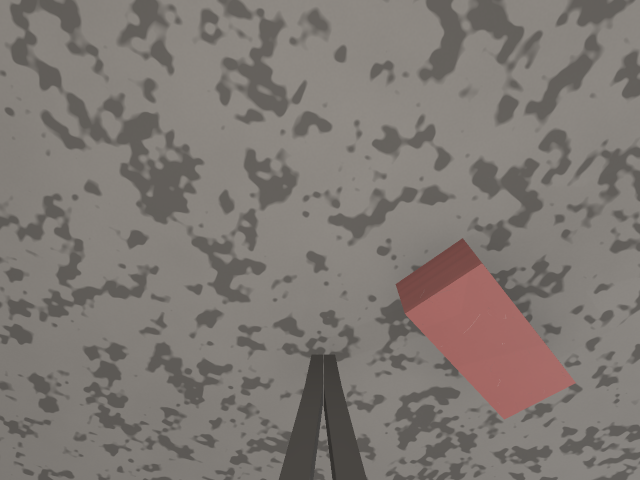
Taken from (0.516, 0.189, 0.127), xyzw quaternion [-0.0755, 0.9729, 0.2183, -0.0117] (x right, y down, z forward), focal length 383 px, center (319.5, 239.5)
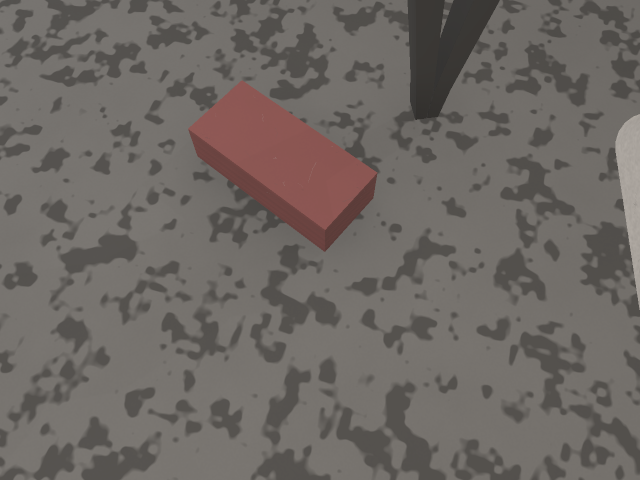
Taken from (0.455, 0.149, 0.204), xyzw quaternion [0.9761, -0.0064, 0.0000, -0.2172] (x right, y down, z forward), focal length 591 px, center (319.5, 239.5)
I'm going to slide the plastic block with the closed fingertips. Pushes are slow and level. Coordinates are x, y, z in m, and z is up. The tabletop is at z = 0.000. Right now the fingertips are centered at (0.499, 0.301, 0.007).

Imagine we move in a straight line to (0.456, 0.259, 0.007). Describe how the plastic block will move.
It slides, and turns clockwise by about 30° (seen from above).
